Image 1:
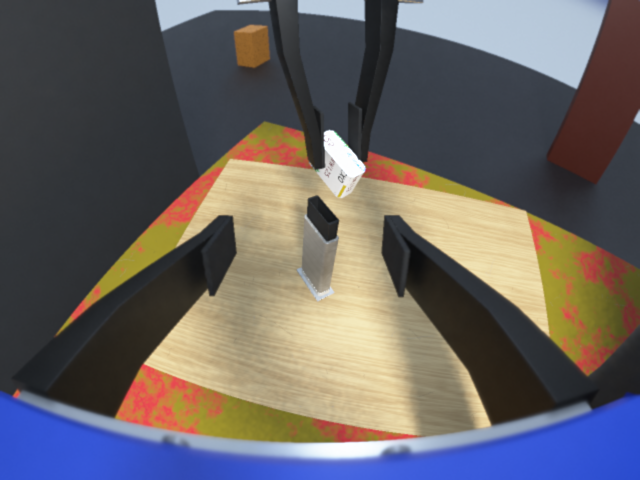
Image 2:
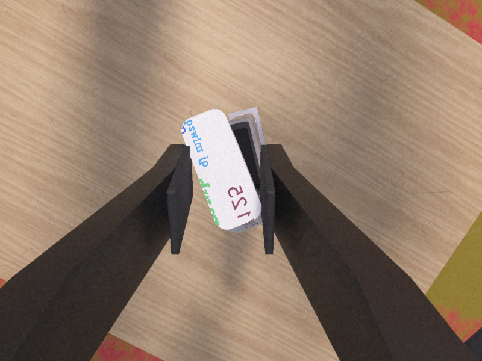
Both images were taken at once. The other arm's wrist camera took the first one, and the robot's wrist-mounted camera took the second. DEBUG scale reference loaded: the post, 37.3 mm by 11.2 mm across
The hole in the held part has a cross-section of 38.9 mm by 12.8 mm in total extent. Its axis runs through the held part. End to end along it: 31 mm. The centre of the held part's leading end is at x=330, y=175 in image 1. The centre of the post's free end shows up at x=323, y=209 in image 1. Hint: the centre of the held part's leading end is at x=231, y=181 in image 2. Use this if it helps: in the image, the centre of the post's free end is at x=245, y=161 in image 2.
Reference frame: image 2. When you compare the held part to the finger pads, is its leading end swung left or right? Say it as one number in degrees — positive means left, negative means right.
-5.8
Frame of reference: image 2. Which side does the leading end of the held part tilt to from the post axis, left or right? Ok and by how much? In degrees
3.5 degrees right
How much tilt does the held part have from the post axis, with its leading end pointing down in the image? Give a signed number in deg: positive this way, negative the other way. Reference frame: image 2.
19.3
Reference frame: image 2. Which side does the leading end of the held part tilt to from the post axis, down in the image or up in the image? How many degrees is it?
19.3 degrees down
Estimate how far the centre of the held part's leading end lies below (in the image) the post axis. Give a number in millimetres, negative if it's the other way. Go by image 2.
4.1
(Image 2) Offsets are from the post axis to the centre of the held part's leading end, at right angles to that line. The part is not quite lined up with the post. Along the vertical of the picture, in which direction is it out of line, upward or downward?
Downward
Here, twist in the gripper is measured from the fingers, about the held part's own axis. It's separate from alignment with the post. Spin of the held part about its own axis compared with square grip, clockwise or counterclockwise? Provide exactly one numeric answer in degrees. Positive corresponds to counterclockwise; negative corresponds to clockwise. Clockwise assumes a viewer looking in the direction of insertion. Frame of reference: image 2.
21.3
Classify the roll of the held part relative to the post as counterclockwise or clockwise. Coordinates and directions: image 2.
Counterclockwise
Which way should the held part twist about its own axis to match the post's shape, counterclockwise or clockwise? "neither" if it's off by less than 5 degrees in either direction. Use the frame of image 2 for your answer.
Clockwise
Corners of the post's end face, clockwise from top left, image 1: x=307, y=198, x=317, y=194, x=340, y=220, x=329, y=225
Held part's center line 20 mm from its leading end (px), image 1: x=337, y=161
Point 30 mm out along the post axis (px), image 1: x=326, y=182
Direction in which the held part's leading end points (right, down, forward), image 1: [-0.23, 0.38, 0.90]
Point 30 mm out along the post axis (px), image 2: x=242, y=170
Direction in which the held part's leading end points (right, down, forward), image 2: [0.10, 0.16, 0.98]
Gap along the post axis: 33.6 mm
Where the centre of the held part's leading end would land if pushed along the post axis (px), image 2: x=235, y=169
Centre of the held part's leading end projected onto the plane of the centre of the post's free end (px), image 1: x=326, y=205
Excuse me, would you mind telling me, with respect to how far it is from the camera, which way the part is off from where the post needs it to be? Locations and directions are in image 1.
Too far from the camera
